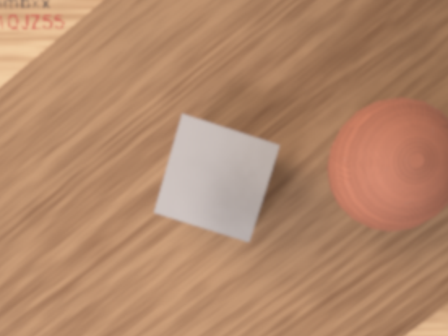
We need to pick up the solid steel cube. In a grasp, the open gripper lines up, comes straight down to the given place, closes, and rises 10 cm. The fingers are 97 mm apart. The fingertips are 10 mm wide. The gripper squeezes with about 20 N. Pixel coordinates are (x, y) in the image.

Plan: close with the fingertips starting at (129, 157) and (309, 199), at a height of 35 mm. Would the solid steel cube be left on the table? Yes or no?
No
